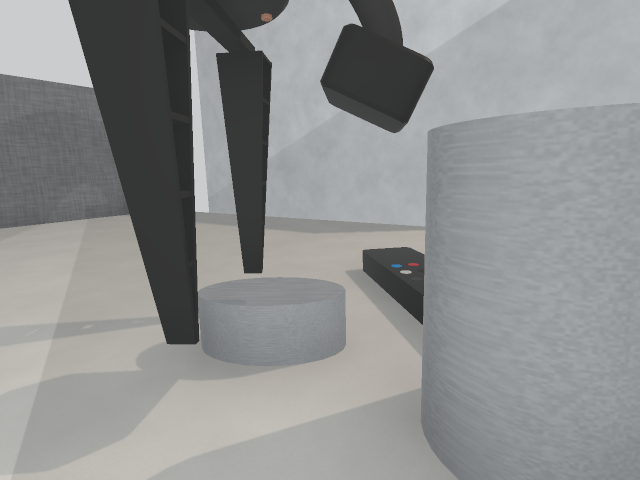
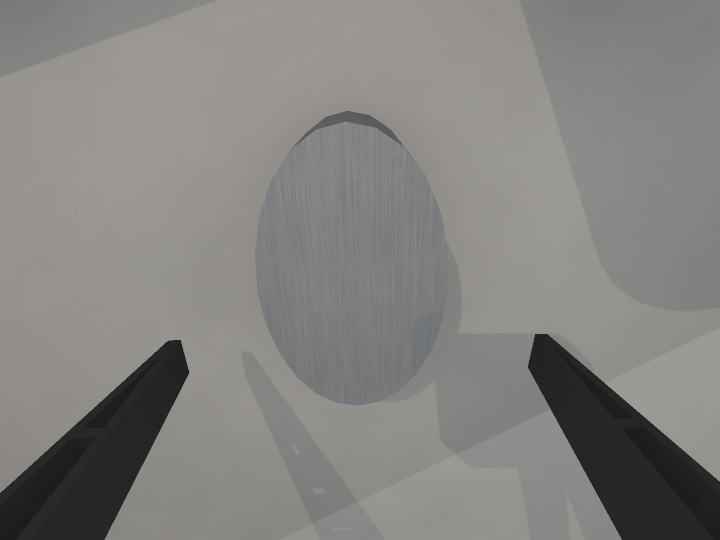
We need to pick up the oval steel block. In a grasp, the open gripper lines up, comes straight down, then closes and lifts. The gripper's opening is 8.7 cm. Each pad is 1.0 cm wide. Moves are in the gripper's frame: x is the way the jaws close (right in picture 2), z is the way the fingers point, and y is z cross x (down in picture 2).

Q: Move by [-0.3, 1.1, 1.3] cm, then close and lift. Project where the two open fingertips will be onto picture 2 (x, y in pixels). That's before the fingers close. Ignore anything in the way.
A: [199, 358] and [496, 353]

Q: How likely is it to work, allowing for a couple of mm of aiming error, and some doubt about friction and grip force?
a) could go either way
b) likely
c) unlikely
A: c
